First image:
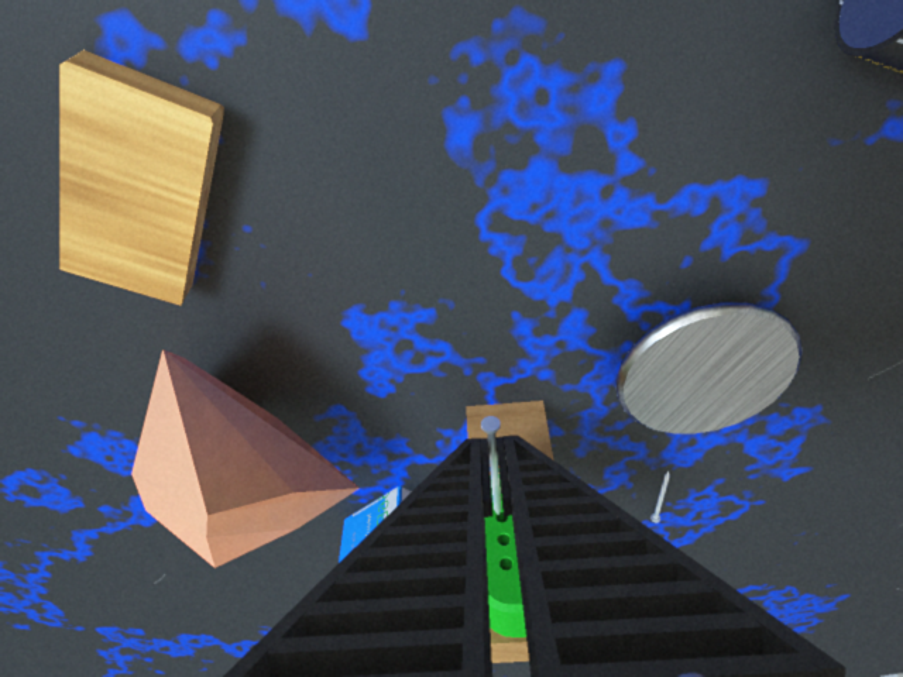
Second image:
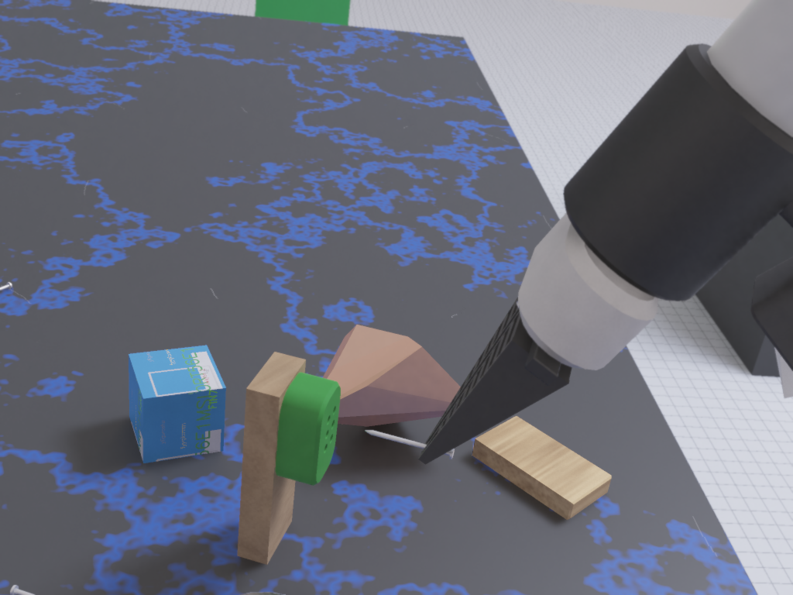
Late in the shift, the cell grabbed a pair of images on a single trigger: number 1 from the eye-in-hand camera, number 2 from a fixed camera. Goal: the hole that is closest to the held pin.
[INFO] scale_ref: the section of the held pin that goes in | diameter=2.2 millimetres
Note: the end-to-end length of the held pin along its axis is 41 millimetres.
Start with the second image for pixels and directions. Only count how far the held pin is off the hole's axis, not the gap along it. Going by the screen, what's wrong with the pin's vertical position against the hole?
It's high
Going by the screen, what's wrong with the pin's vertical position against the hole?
It's high
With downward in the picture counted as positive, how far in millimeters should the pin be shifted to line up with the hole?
+1.1 mm
